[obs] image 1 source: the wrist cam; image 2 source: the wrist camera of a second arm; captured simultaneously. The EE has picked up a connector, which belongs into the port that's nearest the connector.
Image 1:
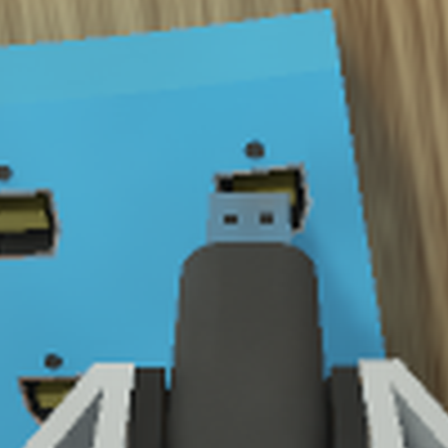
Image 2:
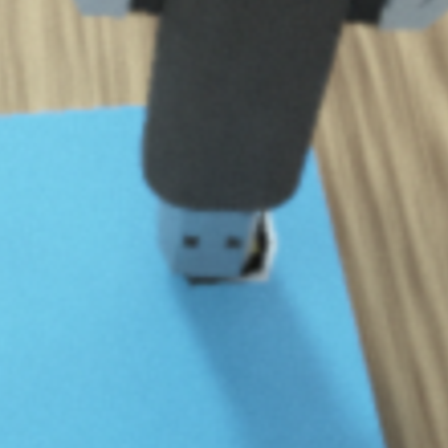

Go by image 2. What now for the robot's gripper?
Twist the connector 8 deg anticlockwise, as seen from its back end. Shift the connector 1.3 mm to the right and 1.5 mm further from the camera. Then guide it straight in.
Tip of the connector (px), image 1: x=249, y=220
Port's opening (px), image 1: x=264, y=203
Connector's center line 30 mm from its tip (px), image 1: x=248, y=395
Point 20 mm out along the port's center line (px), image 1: x=266, y=309
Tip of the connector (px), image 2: x=203, y=241
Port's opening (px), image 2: x=220, y=239
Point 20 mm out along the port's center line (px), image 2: x=250, y=101
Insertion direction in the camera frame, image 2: [-0.01, 0.55, 0.84]
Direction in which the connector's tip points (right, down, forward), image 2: [-0.01, 0.55, 0.84]
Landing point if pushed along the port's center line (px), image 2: x=201, y=250
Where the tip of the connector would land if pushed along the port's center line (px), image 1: x=249, y=212
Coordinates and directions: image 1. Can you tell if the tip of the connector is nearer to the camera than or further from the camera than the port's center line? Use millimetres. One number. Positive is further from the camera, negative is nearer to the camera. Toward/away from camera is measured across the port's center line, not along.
+1.2
